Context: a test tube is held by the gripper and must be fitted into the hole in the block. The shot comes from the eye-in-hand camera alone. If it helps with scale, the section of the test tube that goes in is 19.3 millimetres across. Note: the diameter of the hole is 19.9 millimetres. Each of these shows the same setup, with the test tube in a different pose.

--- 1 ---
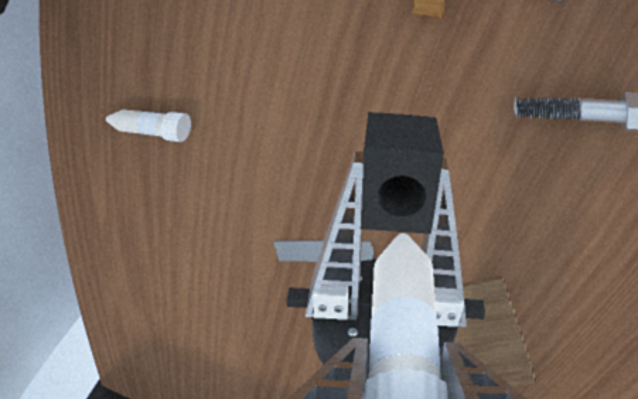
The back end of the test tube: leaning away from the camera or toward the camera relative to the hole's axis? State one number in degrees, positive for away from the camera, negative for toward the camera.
0.0

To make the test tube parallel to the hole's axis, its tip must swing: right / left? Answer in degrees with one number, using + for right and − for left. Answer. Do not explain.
0.0
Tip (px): (402, 238)
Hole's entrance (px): (401, 196)

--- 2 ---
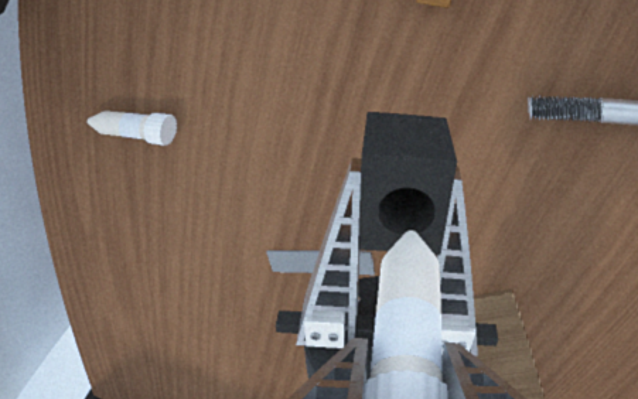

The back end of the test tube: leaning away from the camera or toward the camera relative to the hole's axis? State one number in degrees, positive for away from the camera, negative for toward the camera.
1.2

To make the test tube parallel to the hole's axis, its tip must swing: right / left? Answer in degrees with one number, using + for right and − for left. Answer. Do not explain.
-2.3
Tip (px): (411, 236)
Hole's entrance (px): (406, 212)

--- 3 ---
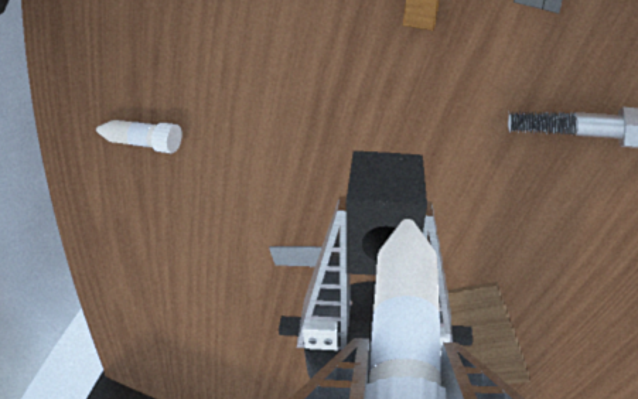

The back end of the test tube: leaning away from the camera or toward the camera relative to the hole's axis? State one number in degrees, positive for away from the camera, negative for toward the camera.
2.9

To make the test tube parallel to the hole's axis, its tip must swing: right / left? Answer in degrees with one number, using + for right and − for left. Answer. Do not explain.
-1.2
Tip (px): (407, 224)
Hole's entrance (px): (386, 244)
